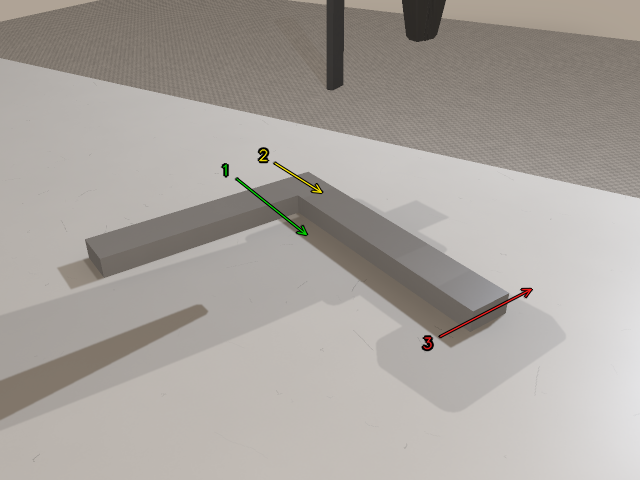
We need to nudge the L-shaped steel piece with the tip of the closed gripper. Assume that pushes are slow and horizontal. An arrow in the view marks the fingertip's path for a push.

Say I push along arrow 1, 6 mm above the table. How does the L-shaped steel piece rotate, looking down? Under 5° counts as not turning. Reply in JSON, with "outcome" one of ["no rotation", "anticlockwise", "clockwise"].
{"outcome": "no rotation"}

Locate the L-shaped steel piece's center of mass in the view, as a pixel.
(299, 232)
